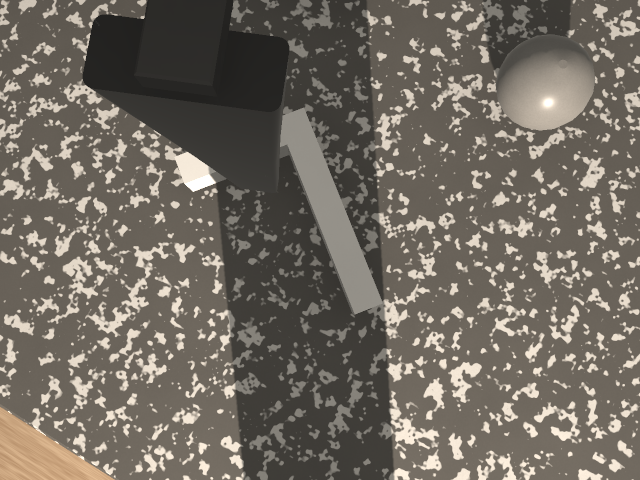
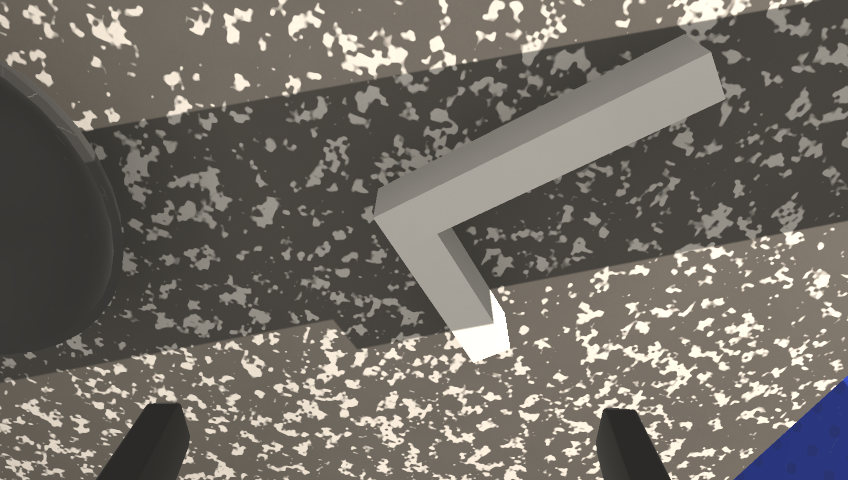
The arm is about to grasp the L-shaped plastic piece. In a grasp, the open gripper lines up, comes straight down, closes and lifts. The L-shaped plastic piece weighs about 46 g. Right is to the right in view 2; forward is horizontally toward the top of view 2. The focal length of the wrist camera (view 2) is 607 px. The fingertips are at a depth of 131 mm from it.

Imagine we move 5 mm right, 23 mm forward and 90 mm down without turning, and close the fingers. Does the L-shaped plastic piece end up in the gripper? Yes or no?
No

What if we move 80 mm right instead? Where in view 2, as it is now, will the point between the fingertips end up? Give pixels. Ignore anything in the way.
(767, 427)

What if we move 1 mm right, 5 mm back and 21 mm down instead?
(401, 370)

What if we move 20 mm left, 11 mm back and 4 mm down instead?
(309, 442)
